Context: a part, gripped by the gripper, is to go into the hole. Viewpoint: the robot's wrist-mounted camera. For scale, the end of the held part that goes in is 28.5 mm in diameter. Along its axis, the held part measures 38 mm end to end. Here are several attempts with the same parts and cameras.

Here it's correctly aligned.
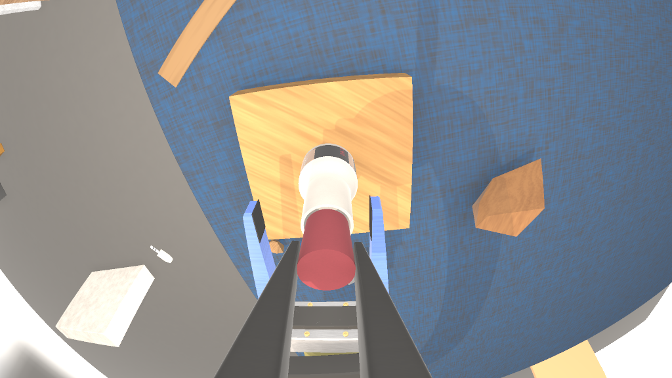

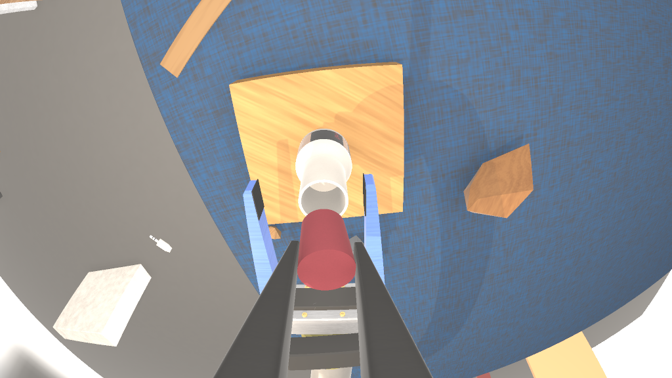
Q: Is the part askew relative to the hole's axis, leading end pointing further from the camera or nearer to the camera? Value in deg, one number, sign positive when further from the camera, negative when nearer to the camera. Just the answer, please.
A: 0

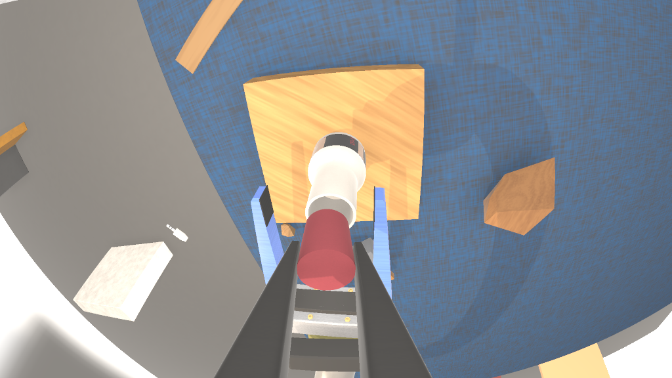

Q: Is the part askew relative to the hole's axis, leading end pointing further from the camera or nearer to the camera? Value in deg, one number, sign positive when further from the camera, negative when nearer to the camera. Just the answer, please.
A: 4

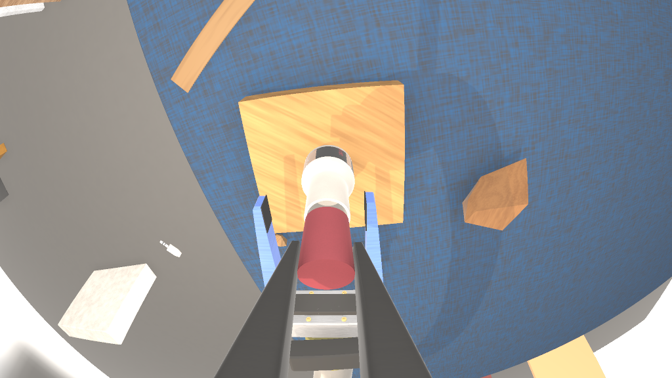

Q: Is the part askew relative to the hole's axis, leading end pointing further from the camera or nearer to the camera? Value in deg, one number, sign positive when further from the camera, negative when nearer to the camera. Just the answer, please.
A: -12

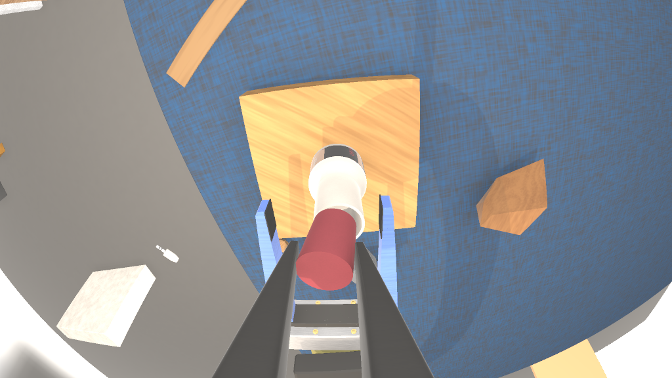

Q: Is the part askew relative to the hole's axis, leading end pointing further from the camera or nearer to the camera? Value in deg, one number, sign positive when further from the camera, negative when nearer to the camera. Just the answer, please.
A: -3

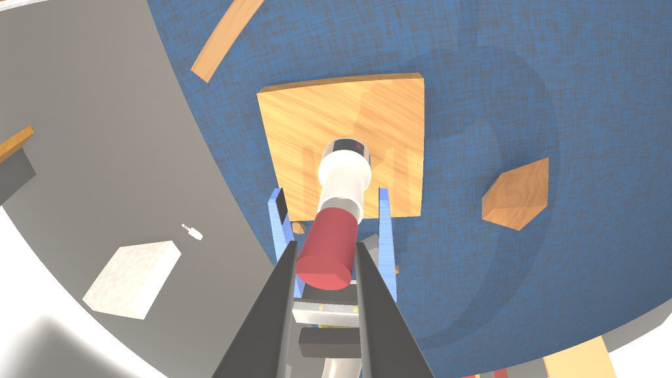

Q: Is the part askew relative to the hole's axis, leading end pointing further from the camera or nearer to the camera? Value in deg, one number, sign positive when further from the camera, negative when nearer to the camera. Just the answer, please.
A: -5

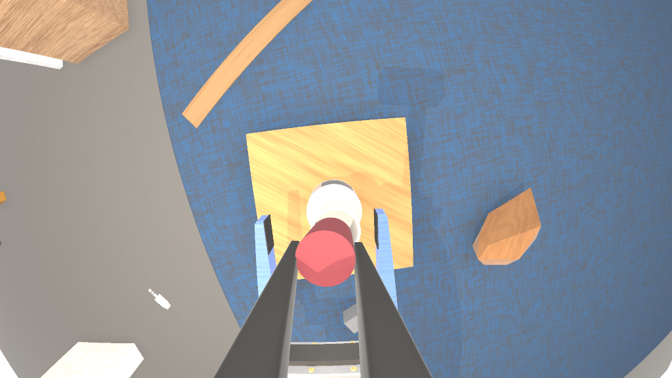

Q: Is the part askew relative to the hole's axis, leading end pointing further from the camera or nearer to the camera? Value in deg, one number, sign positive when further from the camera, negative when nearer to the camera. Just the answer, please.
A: 3

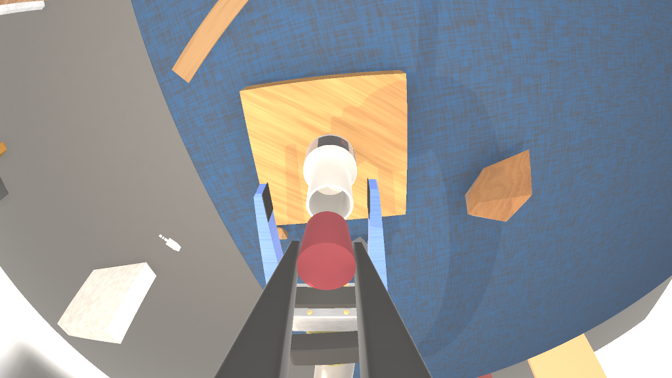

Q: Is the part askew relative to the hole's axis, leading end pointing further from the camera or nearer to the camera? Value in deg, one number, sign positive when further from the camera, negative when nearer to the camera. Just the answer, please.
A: 8
